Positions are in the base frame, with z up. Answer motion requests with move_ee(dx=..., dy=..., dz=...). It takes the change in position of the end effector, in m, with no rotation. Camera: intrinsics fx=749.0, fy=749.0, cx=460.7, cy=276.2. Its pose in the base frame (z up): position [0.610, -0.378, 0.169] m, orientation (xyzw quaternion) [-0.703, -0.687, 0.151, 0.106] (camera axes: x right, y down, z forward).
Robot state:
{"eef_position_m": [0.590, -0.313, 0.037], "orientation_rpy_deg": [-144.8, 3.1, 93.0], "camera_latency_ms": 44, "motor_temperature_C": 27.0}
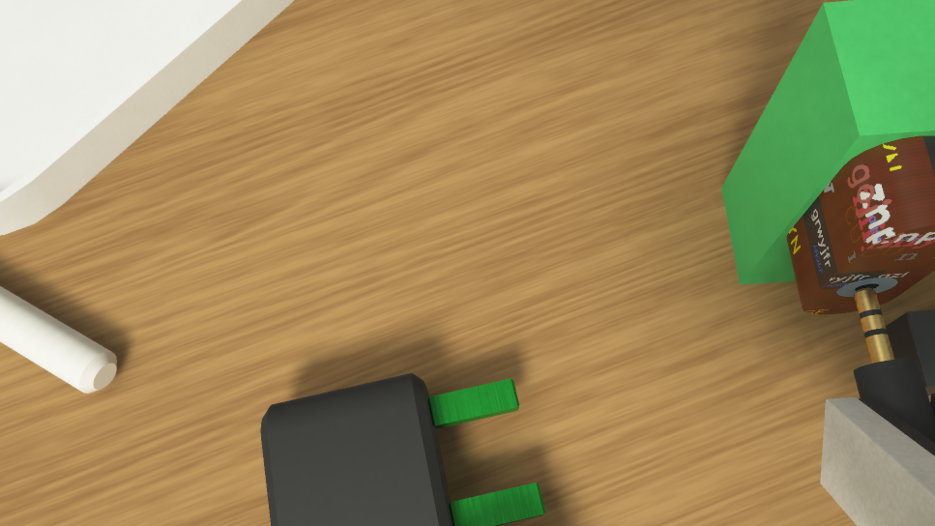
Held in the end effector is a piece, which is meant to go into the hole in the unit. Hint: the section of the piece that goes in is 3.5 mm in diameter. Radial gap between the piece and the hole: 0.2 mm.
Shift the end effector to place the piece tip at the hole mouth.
move_ee(dx=-0.001, dy=0.002, dz=-0.002)

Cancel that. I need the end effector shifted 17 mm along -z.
move_ee(dx=0.000, dy=0.000, dz=-0.017)
